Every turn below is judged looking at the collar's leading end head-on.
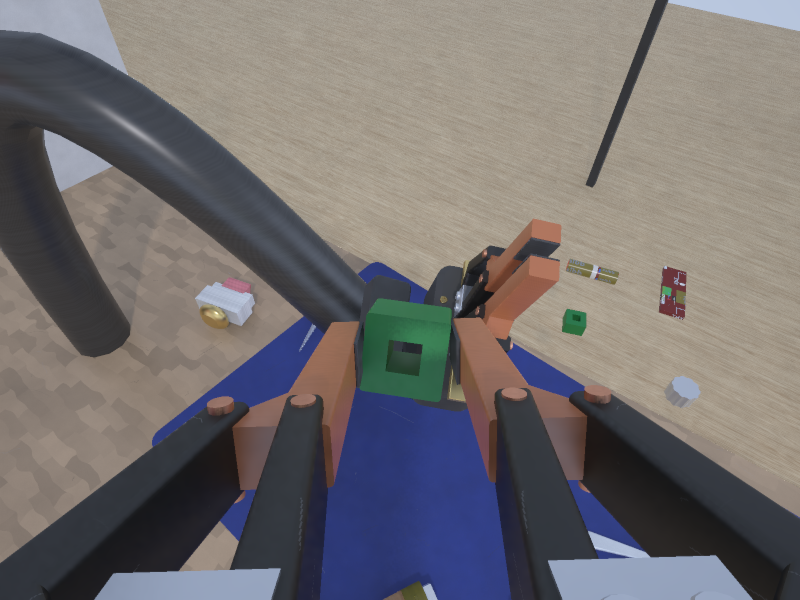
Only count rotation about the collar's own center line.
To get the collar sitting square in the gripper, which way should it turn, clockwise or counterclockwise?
Clockwise
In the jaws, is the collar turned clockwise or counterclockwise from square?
Counterclockwise
